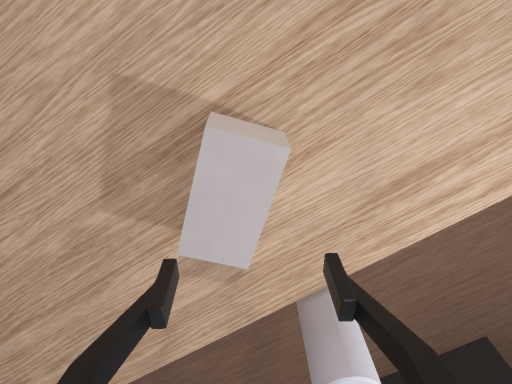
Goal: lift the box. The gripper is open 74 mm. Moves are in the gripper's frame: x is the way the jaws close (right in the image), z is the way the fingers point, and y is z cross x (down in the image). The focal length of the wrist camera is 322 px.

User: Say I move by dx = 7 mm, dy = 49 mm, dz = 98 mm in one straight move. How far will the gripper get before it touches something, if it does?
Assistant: About 104 mm
